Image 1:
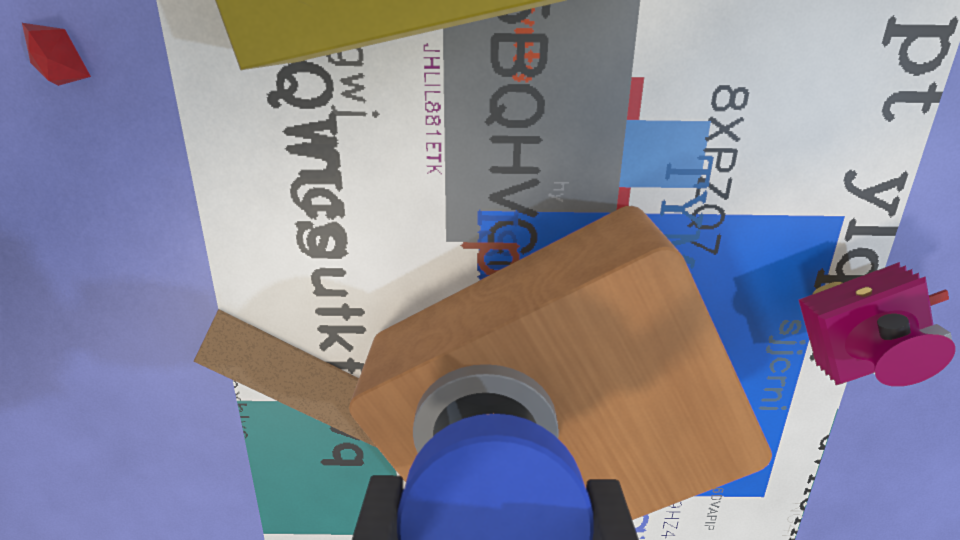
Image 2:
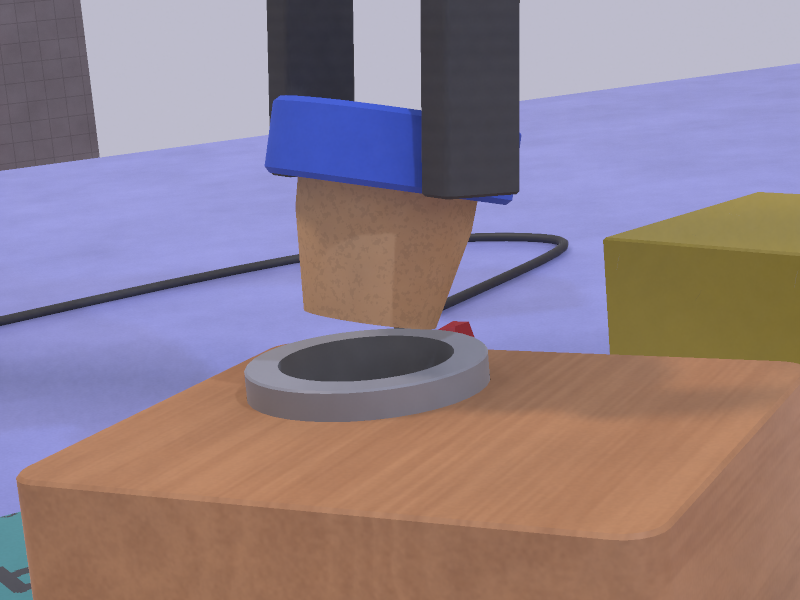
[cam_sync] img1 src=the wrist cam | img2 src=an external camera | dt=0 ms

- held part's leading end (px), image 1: (493, 452)
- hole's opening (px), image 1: (485, 436)
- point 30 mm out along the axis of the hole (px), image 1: (485, 514)
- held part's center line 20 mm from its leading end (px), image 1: (494, 489)
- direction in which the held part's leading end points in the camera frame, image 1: [0.01, -0.14, 0.99]
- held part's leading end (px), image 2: (370, 318)
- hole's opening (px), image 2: (365, 357)
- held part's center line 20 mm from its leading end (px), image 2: (384, 210)
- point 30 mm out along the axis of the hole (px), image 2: (351, 197)
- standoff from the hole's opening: 8 mm
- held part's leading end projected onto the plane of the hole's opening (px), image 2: (373, 359)
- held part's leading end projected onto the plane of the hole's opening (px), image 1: (492, 435)
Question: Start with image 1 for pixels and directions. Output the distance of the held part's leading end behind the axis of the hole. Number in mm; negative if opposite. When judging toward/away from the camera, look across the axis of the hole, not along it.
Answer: 0
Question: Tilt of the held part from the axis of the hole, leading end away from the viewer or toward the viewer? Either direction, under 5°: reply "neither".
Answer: away
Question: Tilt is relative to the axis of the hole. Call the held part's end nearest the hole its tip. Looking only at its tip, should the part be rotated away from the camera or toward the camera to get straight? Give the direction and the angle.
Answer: Toward the camera, 15°
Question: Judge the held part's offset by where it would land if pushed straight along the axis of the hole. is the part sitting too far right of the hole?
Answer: yes
